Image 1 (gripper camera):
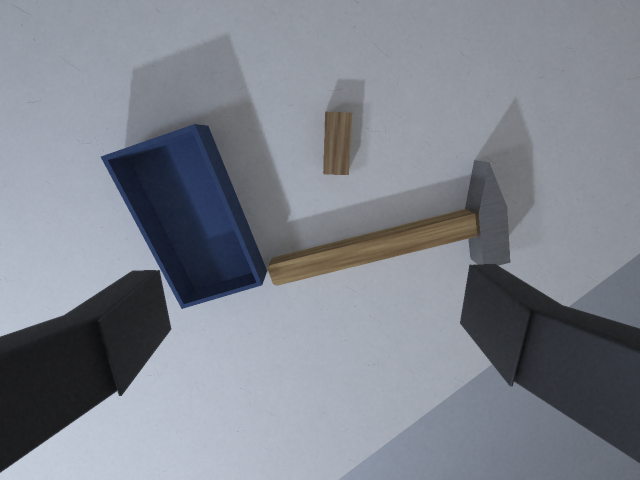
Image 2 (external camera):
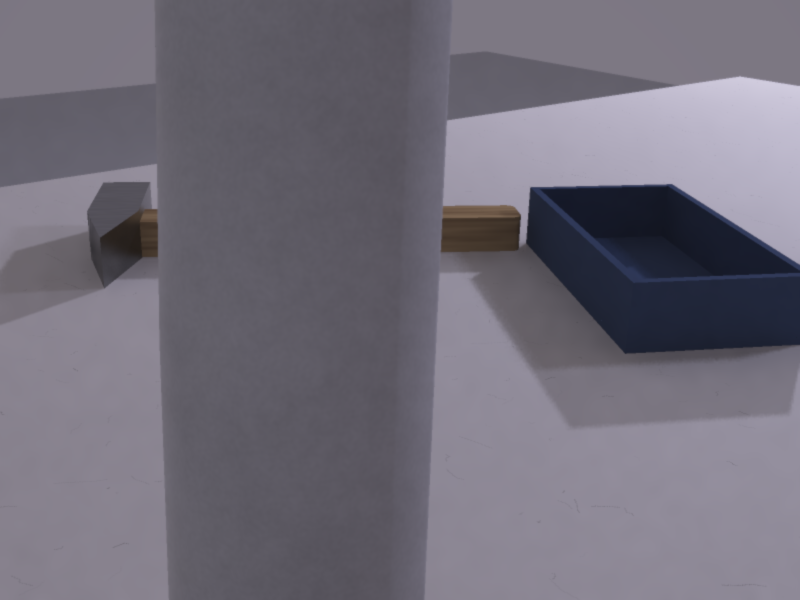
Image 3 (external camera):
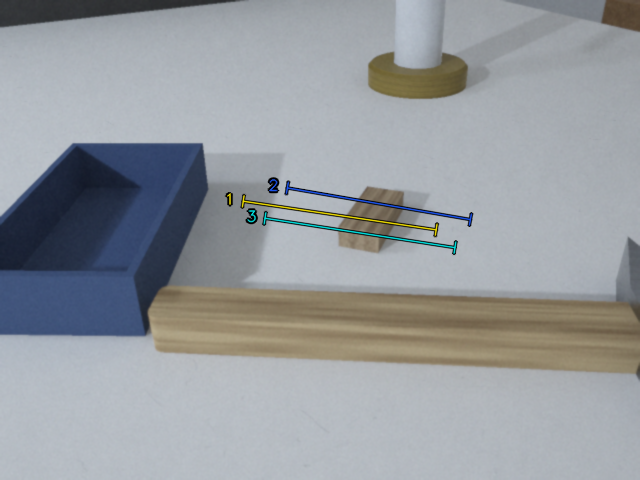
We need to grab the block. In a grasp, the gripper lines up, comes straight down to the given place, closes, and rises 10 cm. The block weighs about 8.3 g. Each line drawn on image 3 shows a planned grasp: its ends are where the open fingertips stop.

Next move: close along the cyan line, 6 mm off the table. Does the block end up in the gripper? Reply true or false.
true
